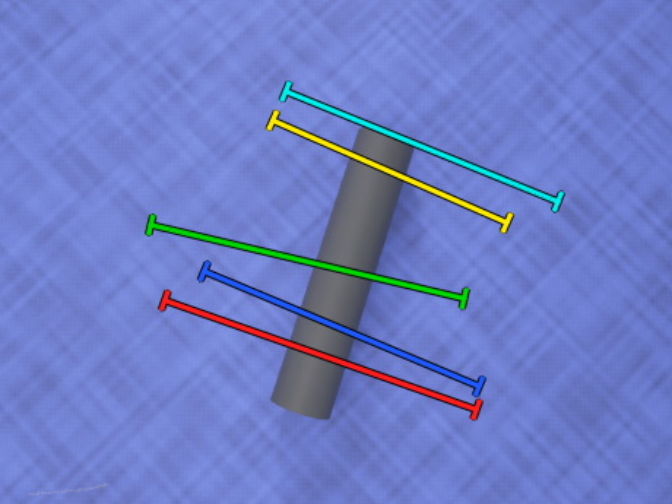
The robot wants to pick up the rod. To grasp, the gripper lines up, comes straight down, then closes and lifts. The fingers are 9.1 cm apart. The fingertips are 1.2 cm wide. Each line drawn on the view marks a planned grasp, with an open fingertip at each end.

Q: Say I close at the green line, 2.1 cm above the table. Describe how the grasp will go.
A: The fingers miss it, and close on air.
